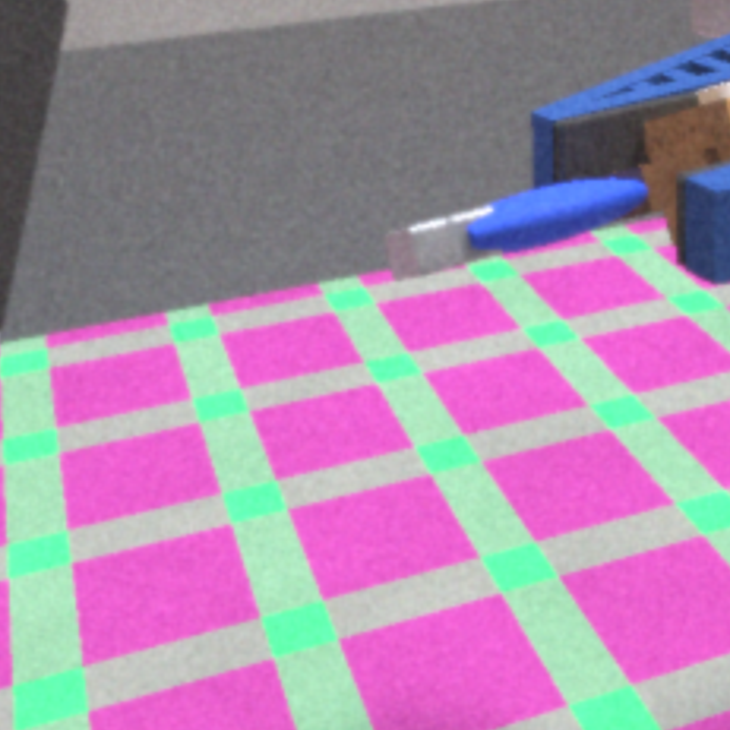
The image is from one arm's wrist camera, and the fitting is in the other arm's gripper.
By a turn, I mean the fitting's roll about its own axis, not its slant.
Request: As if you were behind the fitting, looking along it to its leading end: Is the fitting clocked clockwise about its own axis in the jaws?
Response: Yes

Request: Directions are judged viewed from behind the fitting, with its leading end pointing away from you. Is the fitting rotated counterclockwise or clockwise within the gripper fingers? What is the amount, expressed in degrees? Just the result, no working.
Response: Clockwise, 24.5°

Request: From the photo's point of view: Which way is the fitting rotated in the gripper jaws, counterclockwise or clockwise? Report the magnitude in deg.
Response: Counterclockwise, 24.5°
